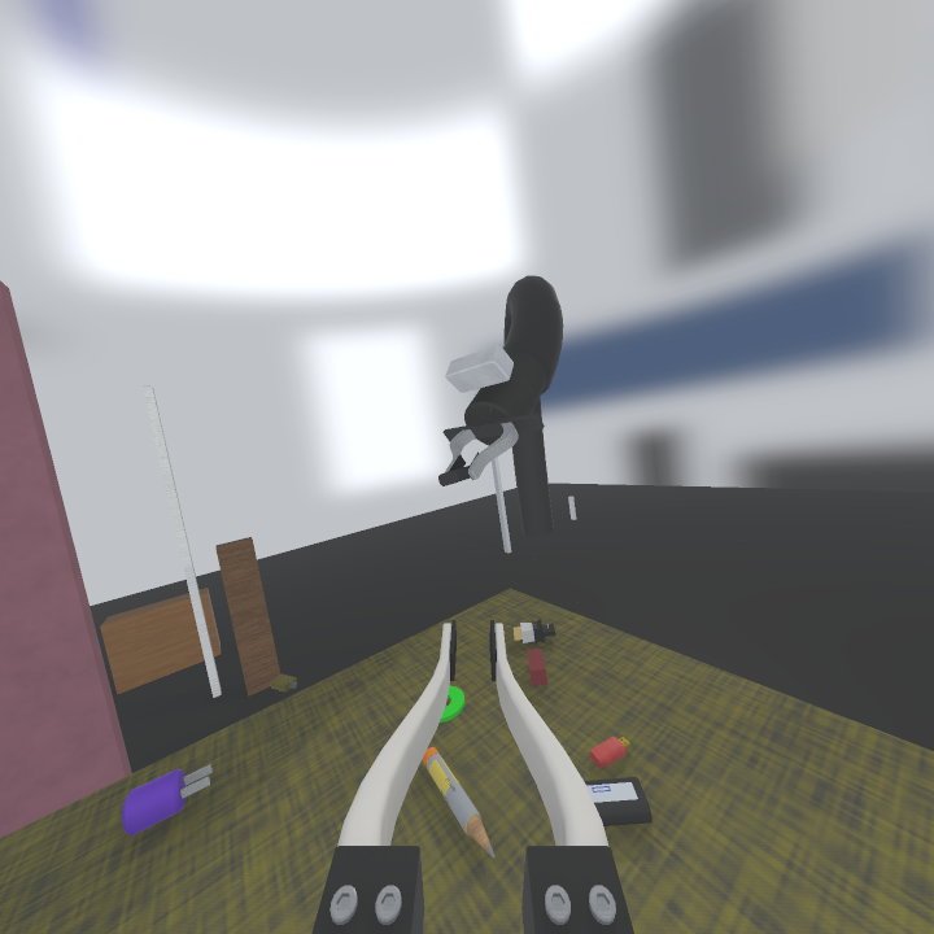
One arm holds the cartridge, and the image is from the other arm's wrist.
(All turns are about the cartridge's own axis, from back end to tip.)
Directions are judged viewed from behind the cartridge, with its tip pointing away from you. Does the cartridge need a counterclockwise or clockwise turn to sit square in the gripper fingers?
Counterclockwise
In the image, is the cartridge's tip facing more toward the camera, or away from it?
Toward
